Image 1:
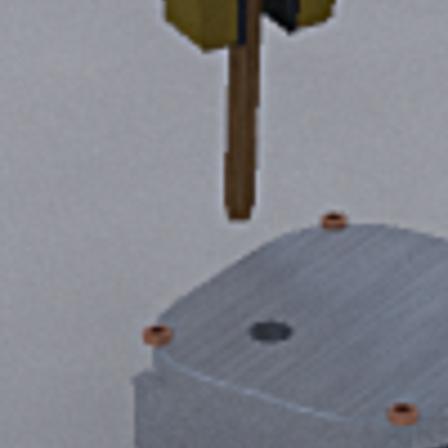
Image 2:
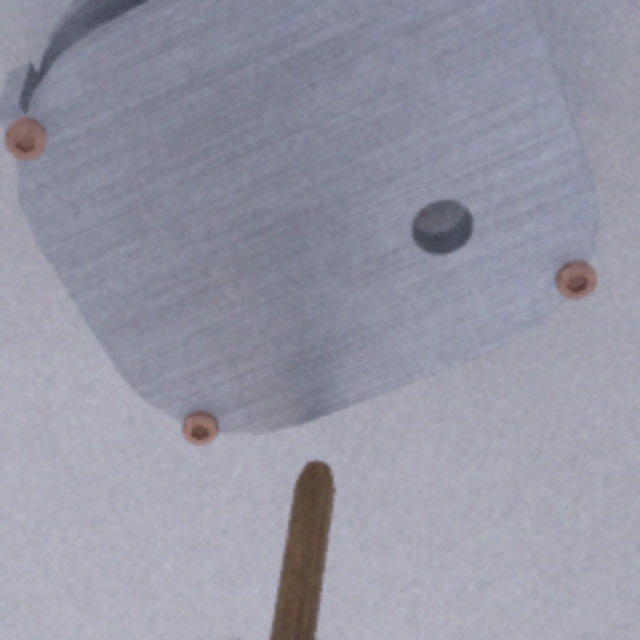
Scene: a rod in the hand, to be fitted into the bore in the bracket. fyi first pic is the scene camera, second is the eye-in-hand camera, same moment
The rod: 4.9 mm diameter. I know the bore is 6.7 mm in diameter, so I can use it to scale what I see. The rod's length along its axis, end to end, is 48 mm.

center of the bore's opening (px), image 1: (270, 331)
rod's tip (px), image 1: (238, 220)
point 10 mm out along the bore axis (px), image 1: (270, 269)
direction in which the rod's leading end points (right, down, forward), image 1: [-0.03, 0.98, 0.21]
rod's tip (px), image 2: (317, 470)
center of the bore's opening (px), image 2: (442, 227)
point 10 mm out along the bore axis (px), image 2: (455, 273)
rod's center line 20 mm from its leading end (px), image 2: (298, 601)
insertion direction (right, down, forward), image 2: [0.04, -0.60, 0.80]
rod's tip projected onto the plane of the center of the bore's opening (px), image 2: (316, 459)
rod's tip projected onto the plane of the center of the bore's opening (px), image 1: (238, 232)

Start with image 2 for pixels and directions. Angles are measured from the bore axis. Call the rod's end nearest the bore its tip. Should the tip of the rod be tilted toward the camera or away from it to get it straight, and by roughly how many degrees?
Away from the camera, 8.5°

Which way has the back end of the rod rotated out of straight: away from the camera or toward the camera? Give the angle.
Away from the camera, 8.5°

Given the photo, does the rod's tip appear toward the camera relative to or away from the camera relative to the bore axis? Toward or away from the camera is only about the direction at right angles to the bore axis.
away

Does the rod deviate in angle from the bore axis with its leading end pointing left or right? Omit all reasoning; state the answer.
right

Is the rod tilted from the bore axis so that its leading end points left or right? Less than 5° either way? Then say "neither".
right

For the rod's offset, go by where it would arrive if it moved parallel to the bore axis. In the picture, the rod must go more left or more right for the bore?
More right

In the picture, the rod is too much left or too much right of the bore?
Too much left

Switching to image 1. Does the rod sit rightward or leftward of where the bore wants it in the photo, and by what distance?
Leftward, 5 mm

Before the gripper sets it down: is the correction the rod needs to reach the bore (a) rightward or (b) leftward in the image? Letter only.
a

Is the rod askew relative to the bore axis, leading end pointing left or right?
left
